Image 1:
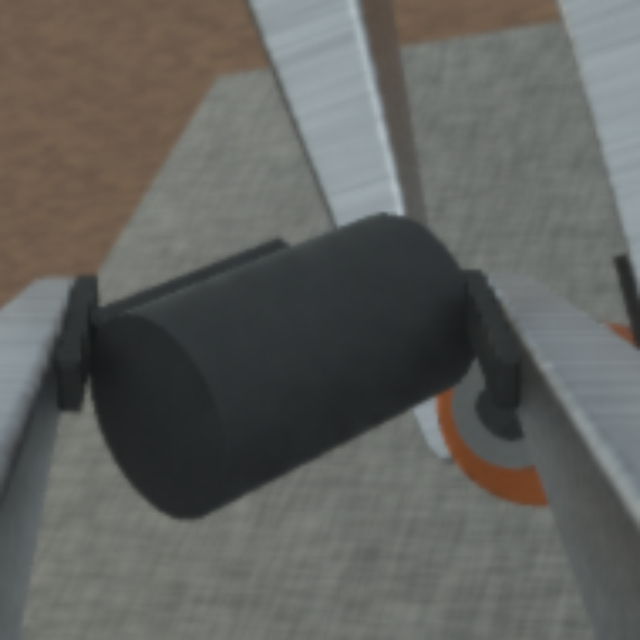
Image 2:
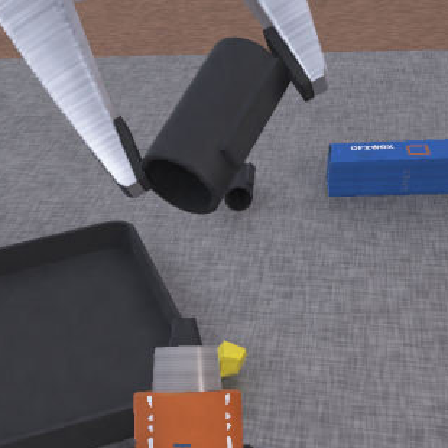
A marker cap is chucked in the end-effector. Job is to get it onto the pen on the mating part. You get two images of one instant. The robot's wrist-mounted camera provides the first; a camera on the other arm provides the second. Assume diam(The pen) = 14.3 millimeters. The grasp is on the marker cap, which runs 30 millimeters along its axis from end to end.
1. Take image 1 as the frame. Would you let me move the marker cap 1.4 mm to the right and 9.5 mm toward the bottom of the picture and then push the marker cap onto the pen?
No. Swing the marker cap's tail end 25.9° to the right and 19.6° toward the top of the picture, pivoting on its leading end. Then make that move, and push it straight on.
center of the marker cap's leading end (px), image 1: [405, 302]
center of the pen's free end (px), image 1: [495, 407]
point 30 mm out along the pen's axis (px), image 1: [406, 409]
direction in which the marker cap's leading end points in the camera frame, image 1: [0.77, -0.22, 0.60]
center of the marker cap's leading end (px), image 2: [178, 186]
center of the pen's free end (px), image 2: [184, 318]
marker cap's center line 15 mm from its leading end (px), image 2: [214, 127]
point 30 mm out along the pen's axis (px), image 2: [180, 174]
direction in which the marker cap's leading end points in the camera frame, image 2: [-0.49, 0.84, -0.25]
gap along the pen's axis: 24.7 mm
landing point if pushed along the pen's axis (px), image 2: [181, 314]
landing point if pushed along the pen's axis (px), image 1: [478, 314]
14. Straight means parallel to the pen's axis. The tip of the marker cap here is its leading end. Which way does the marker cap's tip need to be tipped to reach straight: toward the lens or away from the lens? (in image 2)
Away from the lens, by 15.9°.
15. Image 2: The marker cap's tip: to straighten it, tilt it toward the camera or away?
Away, by 15.9°.
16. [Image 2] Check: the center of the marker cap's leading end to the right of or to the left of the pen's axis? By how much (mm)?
0.6 mm left
